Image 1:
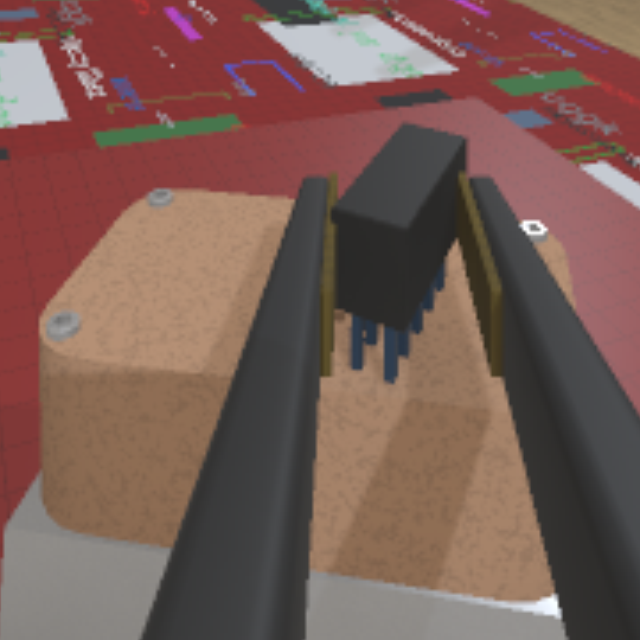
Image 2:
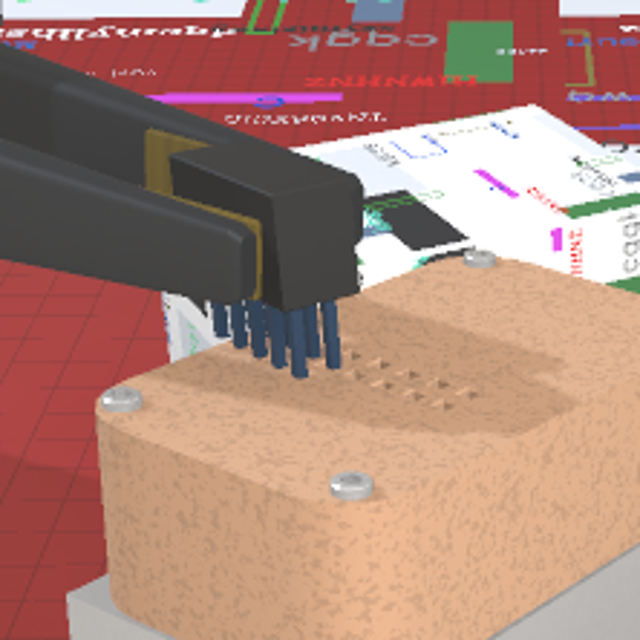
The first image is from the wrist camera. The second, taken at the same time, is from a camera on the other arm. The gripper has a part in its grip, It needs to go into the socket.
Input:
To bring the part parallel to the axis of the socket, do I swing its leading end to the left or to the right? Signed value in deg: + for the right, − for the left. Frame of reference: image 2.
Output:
-3.9
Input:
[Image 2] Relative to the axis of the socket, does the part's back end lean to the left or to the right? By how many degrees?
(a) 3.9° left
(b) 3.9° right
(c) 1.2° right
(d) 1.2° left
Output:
a
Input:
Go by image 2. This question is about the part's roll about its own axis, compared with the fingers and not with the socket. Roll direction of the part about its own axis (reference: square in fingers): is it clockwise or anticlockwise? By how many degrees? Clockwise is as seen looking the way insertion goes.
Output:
clockwise, 25.1°
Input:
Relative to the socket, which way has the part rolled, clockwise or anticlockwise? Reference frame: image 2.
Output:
clockwise
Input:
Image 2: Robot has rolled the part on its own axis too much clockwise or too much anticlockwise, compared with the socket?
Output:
clockwise
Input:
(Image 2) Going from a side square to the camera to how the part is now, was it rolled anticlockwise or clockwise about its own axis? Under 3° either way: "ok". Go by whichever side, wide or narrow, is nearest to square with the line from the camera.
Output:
anticlockwise
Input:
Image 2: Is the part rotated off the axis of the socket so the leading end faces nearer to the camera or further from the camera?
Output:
nearer
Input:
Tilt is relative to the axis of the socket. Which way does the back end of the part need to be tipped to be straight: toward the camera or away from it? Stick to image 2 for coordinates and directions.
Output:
The back end needs to be tipped toward the camera.
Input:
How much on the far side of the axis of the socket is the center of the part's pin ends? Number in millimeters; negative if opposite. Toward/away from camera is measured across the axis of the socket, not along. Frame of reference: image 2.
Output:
3.6
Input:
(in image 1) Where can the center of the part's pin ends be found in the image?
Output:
(400, 324)
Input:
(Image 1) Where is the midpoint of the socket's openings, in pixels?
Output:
(362, 277)
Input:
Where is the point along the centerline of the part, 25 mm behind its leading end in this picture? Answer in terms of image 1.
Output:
(405, 170)
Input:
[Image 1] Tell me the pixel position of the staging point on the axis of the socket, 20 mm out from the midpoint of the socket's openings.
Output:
(363, 163)
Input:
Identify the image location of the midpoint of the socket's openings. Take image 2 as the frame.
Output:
(397, 378)
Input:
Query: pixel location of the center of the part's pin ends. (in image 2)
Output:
(277, 351)
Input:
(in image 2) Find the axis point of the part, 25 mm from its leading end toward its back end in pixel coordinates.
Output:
(257, 167)
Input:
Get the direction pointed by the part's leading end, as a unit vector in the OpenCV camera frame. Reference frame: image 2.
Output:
[0.01, 0.89, 0.45]
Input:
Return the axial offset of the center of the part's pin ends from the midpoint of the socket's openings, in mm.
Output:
2.4 mm
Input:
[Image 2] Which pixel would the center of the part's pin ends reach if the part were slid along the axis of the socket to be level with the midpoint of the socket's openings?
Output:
(277, 368)
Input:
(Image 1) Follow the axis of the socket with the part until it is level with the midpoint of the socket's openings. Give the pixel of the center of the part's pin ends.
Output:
(400, 339)
